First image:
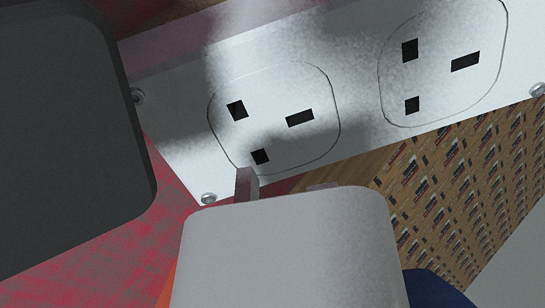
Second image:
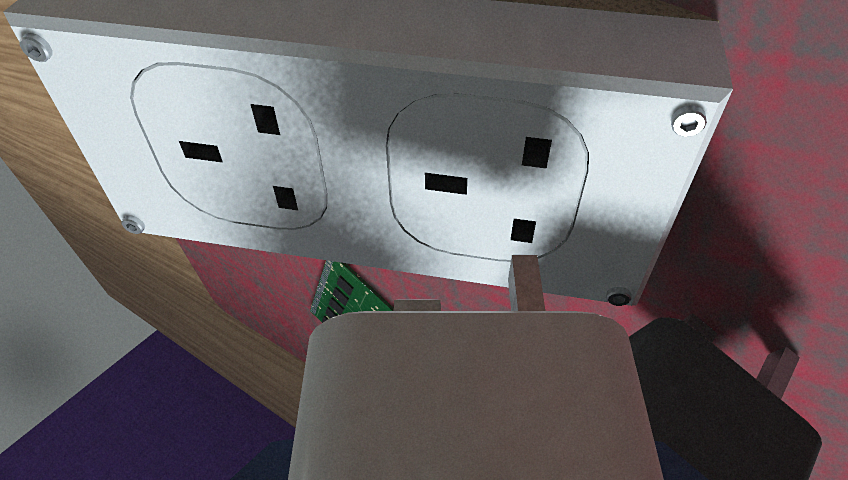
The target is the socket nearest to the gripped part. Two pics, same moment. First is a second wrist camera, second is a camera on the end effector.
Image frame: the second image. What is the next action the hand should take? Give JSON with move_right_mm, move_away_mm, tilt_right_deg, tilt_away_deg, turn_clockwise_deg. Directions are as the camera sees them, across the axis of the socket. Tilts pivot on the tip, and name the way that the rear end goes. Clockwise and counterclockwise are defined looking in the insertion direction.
{"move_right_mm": 0.0, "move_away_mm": -1.1, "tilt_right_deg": -11, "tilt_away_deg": 1, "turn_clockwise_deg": 0}
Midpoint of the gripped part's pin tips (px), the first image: [295, 191]
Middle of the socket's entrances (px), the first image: [277, 125]
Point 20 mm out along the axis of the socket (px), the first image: [290, 171]
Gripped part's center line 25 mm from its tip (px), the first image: [298, 281]
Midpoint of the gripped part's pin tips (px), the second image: [460, 304]
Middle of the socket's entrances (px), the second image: [482, 188]
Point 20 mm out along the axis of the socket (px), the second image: [467, 264]
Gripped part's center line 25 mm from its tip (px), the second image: [465, 443]
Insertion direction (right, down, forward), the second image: [0.19, -0.75, 0.64]
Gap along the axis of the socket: 28 mm
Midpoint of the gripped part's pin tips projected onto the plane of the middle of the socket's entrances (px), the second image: [481, 192]
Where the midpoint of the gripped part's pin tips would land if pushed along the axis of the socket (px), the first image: [276, 123]
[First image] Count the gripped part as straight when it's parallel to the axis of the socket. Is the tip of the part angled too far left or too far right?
Too far right
